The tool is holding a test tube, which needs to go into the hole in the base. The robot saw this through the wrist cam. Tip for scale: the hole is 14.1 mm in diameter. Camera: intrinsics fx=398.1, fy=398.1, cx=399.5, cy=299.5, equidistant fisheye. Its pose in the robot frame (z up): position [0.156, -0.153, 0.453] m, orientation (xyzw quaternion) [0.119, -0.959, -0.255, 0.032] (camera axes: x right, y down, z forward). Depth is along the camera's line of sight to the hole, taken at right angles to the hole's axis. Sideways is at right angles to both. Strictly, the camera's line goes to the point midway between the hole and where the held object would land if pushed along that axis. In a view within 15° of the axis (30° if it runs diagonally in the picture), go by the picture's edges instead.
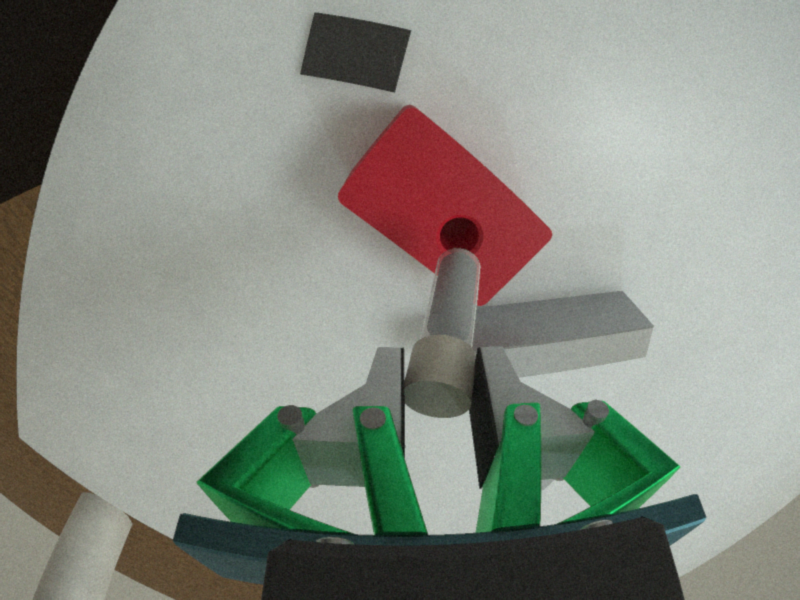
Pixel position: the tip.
(459, 263)
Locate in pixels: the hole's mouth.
(459, 237)
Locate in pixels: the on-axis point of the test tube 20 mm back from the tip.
(451, 311)
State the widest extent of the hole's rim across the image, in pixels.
40
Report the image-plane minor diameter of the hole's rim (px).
37
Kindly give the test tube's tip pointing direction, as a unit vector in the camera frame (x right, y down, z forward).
[0.21, -0.70, 0.69]
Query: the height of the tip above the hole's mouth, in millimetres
22
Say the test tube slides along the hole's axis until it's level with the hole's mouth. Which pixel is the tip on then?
(450, 237)
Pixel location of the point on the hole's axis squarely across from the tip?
(469, 263)
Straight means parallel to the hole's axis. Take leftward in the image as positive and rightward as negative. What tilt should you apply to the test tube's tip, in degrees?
17°
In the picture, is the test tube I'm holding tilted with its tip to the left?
No
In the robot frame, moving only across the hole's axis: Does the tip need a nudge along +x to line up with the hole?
No
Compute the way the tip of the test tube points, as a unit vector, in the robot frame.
[-0.14, -0.30, -0.94]
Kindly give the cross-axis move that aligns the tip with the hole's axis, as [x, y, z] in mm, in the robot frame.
[-3.1, -1.0, 0.0]
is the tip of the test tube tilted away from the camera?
no
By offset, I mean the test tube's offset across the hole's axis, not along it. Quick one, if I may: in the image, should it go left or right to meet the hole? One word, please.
right
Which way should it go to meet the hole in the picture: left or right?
Right
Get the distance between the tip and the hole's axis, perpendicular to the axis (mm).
3
